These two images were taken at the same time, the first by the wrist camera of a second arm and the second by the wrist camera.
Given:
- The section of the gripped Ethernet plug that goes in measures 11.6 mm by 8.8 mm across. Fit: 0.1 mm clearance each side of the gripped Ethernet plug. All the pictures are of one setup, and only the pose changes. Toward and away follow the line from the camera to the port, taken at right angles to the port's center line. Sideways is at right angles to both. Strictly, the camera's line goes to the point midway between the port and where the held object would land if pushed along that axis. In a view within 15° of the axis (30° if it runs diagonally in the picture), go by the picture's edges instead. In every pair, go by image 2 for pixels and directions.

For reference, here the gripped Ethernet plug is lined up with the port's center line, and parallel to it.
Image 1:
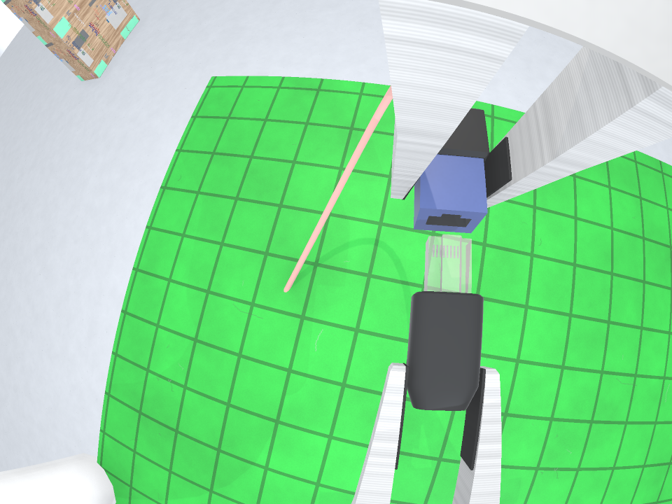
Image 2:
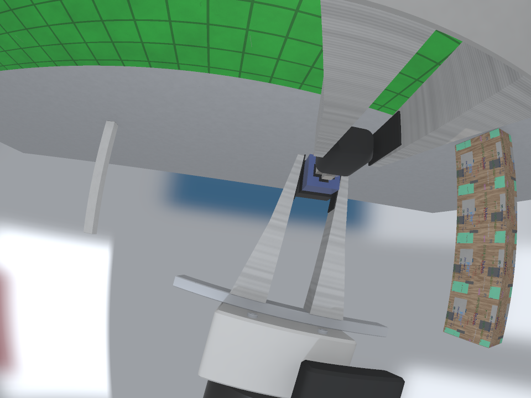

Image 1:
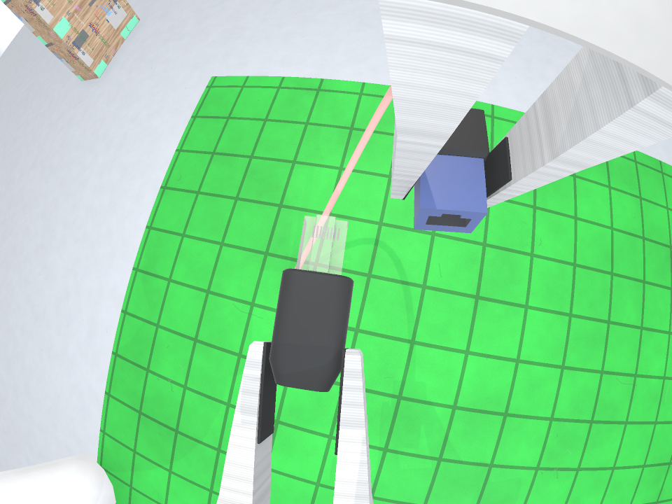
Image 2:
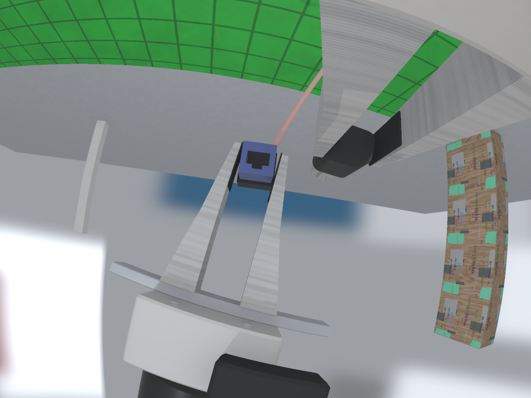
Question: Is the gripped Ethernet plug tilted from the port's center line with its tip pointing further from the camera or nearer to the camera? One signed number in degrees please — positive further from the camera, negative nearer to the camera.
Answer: -1
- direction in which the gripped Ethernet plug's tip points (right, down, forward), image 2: [-0.10, 0.15, 0.98]
